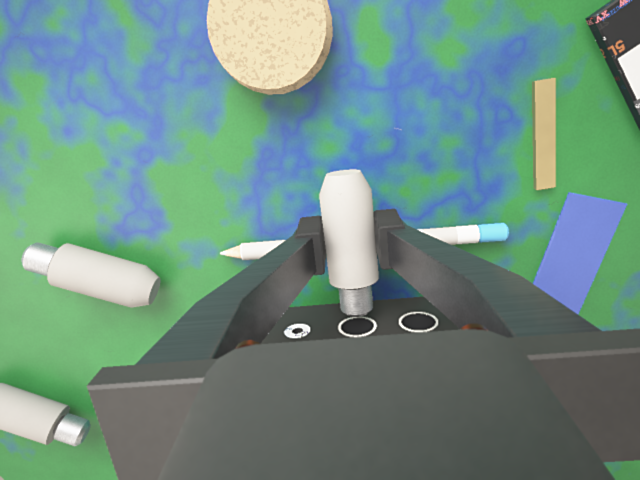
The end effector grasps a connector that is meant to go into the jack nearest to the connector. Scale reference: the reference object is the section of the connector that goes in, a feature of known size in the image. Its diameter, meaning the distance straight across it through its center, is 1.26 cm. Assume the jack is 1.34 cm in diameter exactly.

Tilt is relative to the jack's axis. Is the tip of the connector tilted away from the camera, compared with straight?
No
